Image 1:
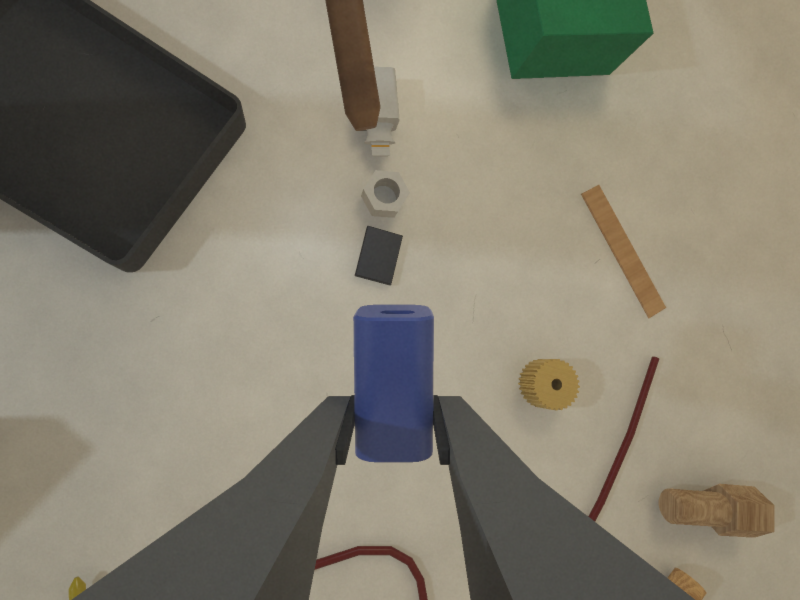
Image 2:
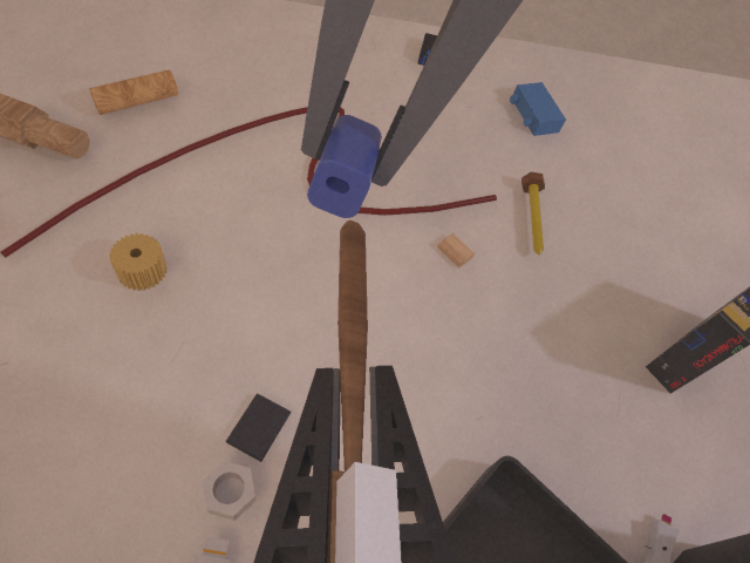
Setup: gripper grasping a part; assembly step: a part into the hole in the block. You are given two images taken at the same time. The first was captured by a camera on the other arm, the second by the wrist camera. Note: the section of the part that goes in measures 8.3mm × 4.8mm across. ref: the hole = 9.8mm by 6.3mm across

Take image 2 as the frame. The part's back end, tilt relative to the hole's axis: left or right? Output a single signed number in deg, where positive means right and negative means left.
9.4

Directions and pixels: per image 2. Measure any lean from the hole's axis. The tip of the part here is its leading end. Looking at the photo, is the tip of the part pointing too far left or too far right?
It's pointing too far left.

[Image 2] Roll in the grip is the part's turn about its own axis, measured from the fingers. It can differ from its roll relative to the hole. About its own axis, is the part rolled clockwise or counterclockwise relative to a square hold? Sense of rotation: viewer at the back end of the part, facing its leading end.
clockwise

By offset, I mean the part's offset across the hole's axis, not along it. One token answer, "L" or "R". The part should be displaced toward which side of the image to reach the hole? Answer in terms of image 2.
L

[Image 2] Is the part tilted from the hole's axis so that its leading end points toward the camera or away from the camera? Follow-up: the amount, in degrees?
toward, 1.1°

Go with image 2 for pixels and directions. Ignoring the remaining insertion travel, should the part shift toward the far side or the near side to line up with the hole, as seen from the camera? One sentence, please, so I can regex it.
It should shift toward the far side.

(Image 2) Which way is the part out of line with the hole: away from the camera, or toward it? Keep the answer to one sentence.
It is out of line toward the camera.
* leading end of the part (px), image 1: [365, 128]
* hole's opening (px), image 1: [397, 312]
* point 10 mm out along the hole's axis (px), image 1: [397, 276]
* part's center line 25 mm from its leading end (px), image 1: [346, 13]
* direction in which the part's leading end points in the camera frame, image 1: [0.17, 0.98, 0.14]
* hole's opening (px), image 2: [337, 185]
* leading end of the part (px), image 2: [352, 224]
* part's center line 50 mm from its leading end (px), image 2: [352, 349]
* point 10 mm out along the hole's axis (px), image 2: [333, 199]
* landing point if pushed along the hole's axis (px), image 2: [371, 153]
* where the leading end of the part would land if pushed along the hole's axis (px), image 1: [367, 325]
